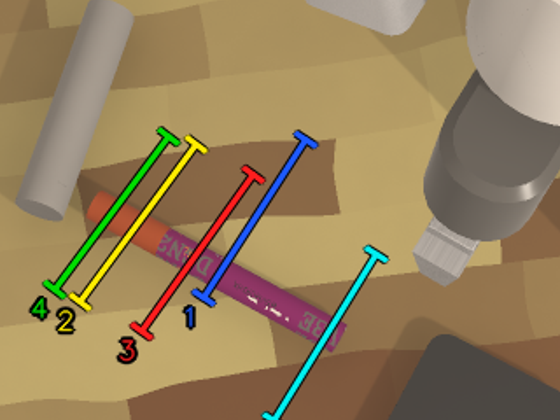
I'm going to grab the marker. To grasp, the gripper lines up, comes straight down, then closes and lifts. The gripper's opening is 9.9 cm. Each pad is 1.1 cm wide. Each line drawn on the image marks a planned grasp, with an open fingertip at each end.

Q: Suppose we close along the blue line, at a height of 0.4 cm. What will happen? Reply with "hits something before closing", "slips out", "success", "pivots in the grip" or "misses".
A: success
